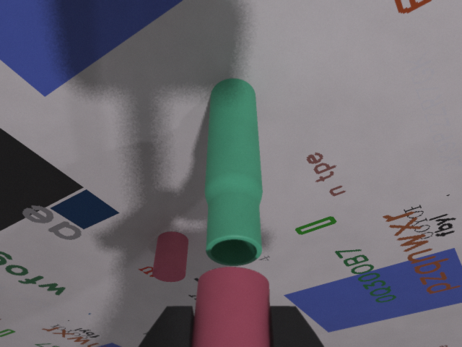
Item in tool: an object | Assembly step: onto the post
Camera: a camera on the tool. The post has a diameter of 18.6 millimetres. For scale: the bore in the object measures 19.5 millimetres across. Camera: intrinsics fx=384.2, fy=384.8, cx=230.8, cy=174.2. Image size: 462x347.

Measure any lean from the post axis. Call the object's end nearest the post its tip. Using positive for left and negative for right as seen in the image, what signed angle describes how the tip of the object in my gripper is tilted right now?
-2°
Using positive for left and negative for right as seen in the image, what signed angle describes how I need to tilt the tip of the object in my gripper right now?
2°
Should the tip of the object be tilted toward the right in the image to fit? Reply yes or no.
no
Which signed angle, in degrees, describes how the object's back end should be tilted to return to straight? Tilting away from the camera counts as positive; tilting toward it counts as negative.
-2°
